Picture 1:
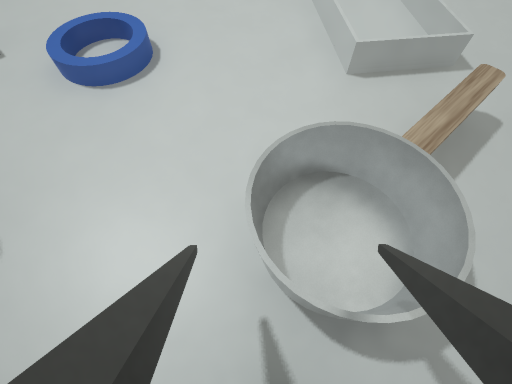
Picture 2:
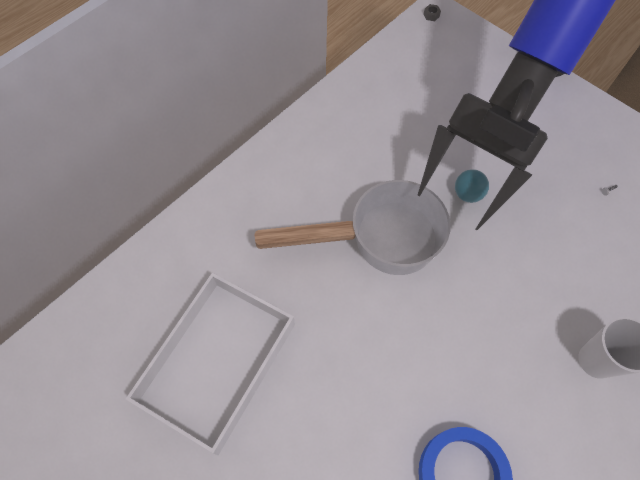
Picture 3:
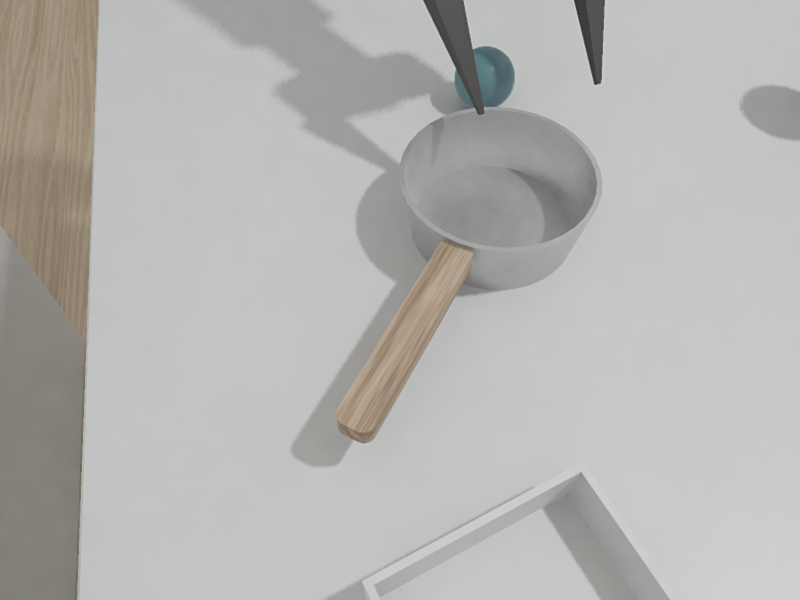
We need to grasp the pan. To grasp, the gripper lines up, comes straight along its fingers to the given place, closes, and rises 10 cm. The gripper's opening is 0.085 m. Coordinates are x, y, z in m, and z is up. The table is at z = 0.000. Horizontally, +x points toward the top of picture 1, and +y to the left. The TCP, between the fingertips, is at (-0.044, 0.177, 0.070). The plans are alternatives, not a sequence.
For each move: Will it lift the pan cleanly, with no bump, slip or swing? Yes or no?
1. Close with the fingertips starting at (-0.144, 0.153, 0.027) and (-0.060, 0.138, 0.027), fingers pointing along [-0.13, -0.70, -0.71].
No
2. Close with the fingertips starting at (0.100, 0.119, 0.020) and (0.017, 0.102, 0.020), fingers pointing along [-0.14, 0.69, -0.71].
No
